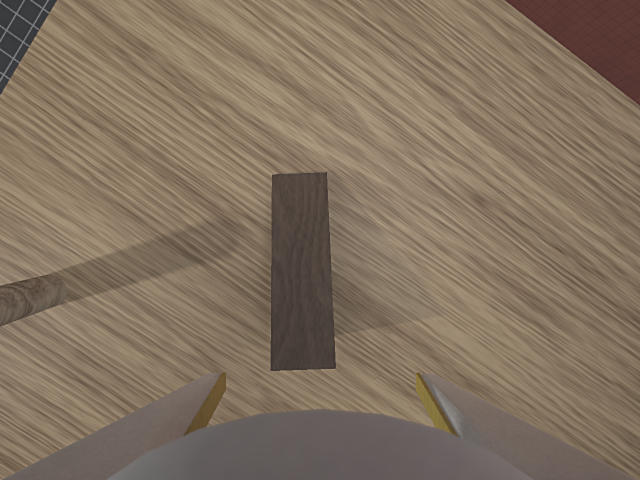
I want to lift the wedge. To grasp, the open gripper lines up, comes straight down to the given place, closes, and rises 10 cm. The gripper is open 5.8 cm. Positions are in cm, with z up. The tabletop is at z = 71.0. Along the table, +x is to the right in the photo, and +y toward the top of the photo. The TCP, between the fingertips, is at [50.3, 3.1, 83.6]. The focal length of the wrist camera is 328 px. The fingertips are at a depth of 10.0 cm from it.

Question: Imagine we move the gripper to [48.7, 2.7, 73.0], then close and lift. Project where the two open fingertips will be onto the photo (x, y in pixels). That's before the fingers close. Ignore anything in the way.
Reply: [250, 299] and [342, 299]

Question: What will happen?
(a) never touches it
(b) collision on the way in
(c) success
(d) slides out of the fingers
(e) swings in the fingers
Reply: c

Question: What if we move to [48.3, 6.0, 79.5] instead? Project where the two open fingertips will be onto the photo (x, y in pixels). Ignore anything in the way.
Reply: [205, 265] and [343, 265]

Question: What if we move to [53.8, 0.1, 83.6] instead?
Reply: [341, 471] and [525, 472]
